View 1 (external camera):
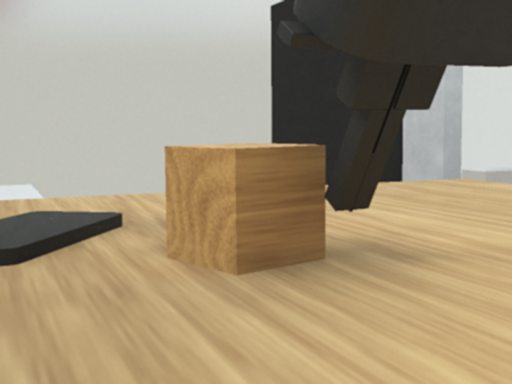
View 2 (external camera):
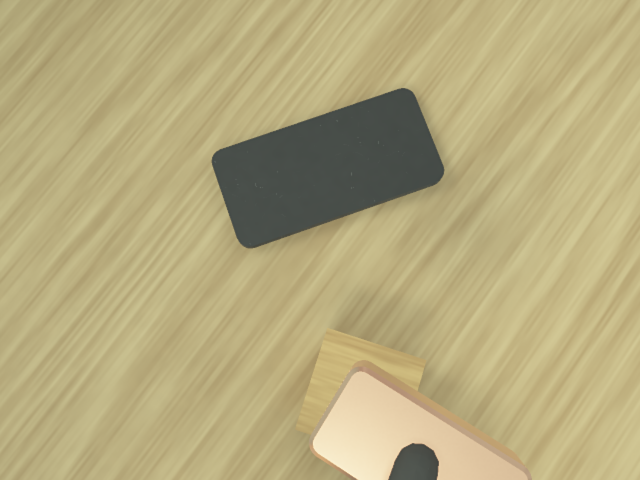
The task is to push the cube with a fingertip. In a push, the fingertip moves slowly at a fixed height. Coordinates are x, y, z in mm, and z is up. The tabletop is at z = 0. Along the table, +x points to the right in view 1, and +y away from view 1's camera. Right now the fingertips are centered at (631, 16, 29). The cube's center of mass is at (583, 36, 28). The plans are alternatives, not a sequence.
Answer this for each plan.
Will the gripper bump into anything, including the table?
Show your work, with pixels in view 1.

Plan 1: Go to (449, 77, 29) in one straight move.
Path of the gripper's tip: (345, 205) to (3, 195)
Height above the table: 29 mm to 29 mm
After 15 mm, a finger hits the cube at (294, 196).
Answer: Yes.

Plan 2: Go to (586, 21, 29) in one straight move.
Path of the gripper's tip: (345, 205) to (250, 204)
Height above the table: 29 mm to 29 mm
After 17 mm, a finger hits the cube at (287, 196).
Answer: Yes.
